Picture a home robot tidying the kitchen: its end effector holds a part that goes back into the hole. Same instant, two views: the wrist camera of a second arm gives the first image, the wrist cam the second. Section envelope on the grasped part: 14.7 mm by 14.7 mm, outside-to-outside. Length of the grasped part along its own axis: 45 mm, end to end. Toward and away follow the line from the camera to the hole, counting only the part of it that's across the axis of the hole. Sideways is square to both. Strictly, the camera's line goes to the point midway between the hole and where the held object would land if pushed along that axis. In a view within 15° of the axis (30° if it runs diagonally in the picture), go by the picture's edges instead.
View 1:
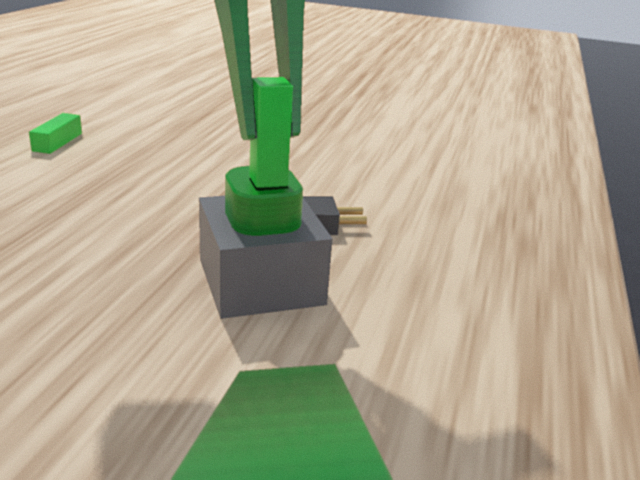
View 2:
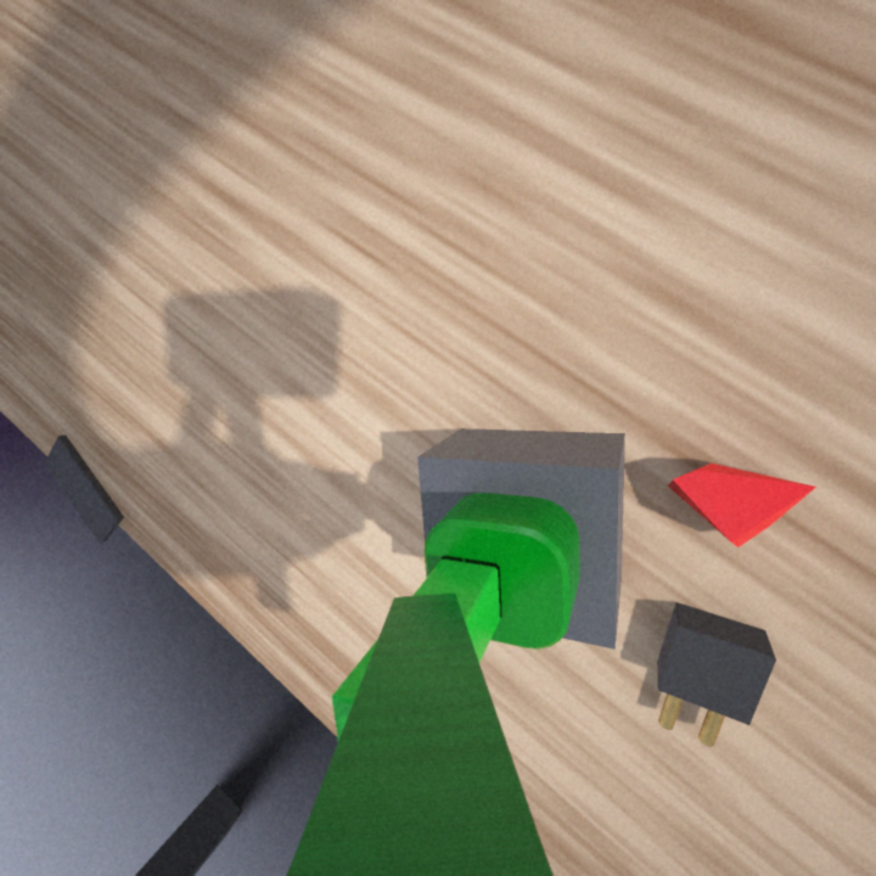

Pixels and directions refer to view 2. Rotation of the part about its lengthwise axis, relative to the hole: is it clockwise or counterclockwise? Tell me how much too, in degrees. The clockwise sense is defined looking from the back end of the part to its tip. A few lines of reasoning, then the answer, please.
Across its tip, its midline runs from (444, 584) to (497, 594)
Matched to the hole, that would run from (444, 584) to (497, 594)
So it's rolled about 0°
Answer: 0 degrees
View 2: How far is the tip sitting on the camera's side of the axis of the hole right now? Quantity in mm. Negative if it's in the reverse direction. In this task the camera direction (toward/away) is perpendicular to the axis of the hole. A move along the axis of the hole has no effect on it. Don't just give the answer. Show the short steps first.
View 2: tip at (470, 589), hole at (471, 586)
View 1: tip at (268, 180), hole at (268, 183)
Let g be the gap along the axis, d the offset away from view 2's camera, and s the offset to the right in view 2
s ≈ 0.1 mm
In view 2 it looks 0.6 mm out along the axis: 0.62 g + 0.78 d = 0.6
In view 1 it looks 1.1 mm out along the axis: 0.92 g - 0.1 d + 0.38 s = 1.1
Solving: g = 1.1 mm, d = -0.1 mm
Answer: +0.1
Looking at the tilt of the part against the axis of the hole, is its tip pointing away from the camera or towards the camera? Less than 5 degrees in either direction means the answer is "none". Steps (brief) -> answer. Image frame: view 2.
If it were straight, the part would be seen about 39° from end-on
It's seen about 39° from end-on
Its back end leans 39 - 39 = 0°
Answer: none
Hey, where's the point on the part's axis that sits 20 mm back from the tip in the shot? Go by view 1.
(269, 138)
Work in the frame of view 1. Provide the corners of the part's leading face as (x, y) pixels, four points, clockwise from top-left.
(250, 175), (279, 174), (287, 185), (257, 187)
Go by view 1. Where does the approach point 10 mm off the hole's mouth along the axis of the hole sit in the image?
(269, 162)
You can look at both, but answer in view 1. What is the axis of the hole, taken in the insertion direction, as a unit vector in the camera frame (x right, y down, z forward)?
[-0.07, 0.88, 0.47]
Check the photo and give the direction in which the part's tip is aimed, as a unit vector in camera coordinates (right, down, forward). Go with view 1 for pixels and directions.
[-0.07, 0.88, 0.46]
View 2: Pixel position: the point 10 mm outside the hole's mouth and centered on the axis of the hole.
(456, 610)
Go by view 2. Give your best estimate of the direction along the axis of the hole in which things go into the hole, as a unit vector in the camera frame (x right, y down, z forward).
[0.40, -0.24, 0.88]
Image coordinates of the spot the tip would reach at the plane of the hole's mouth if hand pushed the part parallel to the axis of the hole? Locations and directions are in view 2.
(471, 586)
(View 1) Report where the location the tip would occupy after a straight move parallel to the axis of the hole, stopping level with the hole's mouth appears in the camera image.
(268, 183)
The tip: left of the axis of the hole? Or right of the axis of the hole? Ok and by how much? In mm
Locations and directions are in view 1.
0.1 mm left
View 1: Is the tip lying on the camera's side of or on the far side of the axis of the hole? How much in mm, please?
0.2 mm to the far side
